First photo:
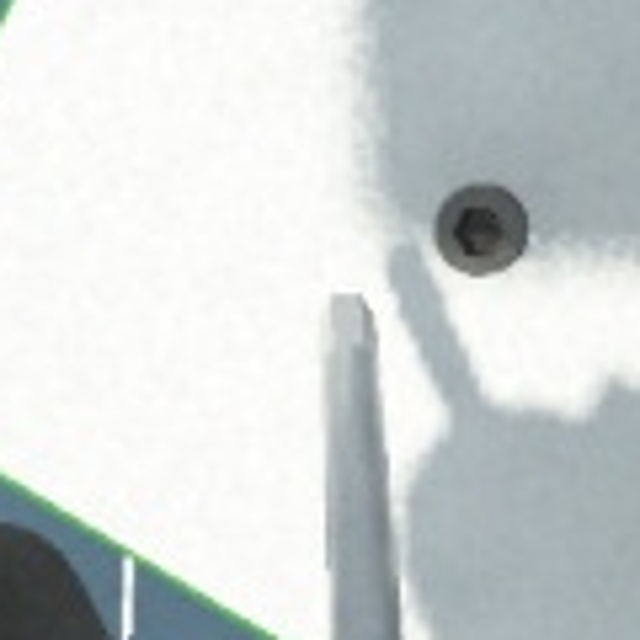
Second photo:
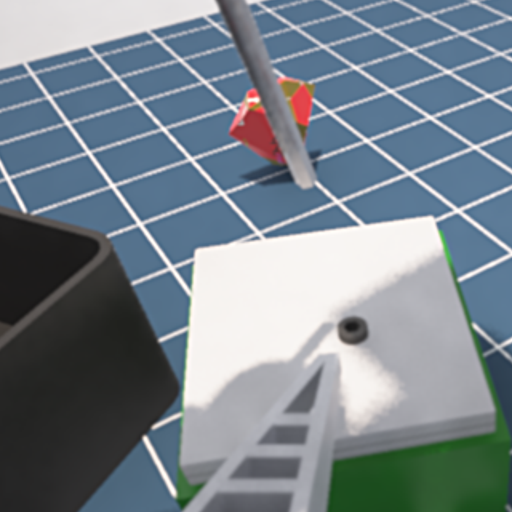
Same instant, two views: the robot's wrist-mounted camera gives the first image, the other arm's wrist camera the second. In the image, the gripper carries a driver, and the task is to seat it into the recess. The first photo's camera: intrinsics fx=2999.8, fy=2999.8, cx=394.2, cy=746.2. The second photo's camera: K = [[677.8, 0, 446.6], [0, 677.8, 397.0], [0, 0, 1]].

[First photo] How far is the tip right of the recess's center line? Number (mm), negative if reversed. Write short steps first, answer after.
Tip at [346, 316], recess at [478, 231]
Gap along the axis ≈ 38.2 mm
Pushed straight in, it lands at [464, 273]
Its miss has a component of 13.1 px left
Scale that way ≈ 12.46 px/mm
Offset = 13.1 / 12.46 = 1.1 mm
So: -1.1

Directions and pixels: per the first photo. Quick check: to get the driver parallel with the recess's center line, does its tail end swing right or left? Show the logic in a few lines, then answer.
Tip at [346, 316]
30 mm back along its center line: [358, 503]
If it were straight, that would be at [218, 362]
The difference has a component of 128.4 px right
At about 16.77 px/mm, that's 128.4 / 16.77 = 7.7 mm
Its tail end leans asin(7.7 / 30) = 15° that way, so its tip points left
So: left

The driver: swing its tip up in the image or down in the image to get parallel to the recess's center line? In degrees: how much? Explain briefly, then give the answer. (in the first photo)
Tip at [346, 316]
30 mm back along its center line: [358, 503]
If it were straight, that would be at [218, 362]
The difference has a component of 141.7 px down in the image
At about 17.31 px/mm, that's 141.7 / 17.31 = 8.2 mm
Its tail end leans asin(8.2 / 30) = 16° that way, so its tip points up in the image
So: 16° down

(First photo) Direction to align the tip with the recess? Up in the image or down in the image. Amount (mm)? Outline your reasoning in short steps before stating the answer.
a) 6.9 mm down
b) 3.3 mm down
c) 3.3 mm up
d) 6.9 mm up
Tip at [346, 316], recess at [478, 231]
Gap along the axis ≈ 38.2 mm
Pushed straight in, it lands at [464, 273]
Its miss has a component of 42.6 px down in the image
Scale that way ≈ 12.86 px/mm
Offset = 42.6 / 12.86 = 3.3 mm
So: c
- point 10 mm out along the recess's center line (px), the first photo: [451, 239]
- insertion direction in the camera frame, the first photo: [0.23, -0.22, 0.95]
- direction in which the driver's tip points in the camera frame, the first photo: [-0.04, -0.49, 0.87]
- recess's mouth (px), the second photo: [352, 326]
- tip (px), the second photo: [306, 181]
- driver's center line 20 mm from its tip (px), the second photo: [273, 101]
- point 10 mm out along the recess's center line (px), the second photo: [346, 293]
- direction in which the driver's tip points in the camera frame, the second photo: [0.07, 0.33, 0.94]
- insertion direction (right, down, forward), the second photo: [0.03, 0.66, 0.75]
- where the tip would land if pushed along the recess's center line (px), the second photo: [337, 330]

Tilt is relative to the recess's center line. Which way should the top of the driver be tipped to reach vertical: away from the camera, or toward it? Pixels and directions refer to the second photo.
away
